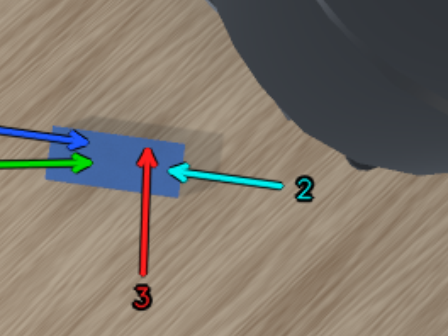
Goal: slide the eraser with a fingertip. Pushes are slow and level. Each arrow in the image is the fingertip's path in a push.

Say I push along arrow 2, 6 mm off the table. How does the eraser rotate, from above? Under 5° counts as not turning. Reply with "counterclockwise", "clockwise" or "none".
none
